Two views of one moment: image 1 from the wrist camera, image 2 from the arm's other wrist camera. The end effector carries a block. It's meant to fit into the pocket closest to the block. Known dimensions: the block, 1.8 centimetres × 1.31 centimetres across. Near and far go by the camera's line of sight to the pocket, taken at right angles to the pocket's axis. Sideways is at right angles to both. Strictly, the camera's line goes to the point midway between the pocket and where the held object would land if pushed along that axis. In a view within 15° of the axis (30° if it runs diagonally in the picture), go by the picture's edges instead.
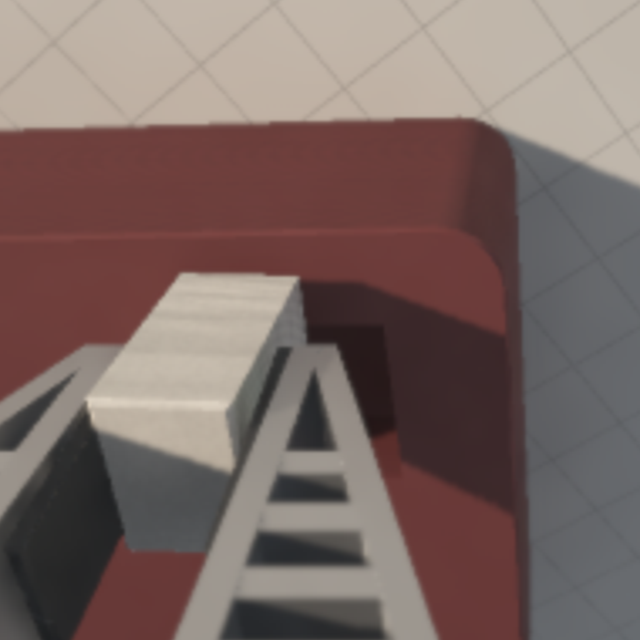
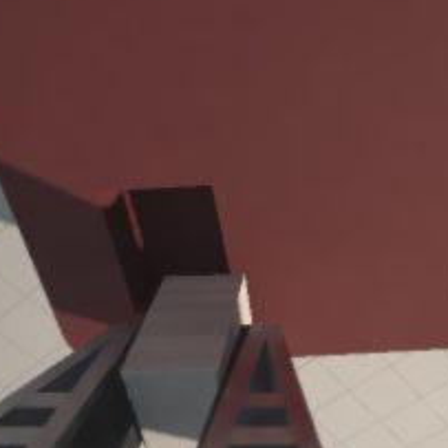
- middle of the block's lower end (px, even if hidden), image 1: (252, 342)
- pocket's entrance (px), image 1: (320, 406)
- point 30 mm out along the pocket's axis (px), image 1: (257, 587)
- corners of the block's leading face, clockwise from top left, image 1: (188, 275), (295, 278), (311, 404), (212, 401)
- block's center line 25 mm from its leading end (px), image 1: (176, 480)
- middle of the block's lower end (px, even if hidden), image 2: (214, 317)
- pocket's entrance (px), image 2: (171, 253)
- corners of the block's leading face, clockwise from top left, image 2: (169, 277), (242, 275), (254, 354), (188, 356)
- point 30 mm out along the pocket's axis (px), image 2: (111, 362)
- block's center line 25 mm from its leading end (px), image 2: (182, 418)
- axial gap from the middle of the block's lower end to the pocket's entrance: 3 mm
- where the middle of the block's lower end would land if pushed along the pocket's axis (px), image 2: (217, 308)
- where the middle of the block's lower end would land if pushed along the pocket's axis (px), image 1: (259, 328)
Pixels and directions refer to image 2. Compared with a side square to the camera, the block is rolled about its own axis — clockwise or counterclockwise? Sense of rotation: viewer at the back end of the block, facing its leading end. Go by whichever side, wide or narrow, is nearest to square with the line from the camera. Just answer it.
counterclockwise
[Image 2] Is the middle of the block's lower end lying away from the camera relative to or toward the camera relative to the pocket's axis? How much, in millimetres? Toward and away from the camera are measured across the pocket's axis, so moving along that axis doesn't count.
away, 7 mm
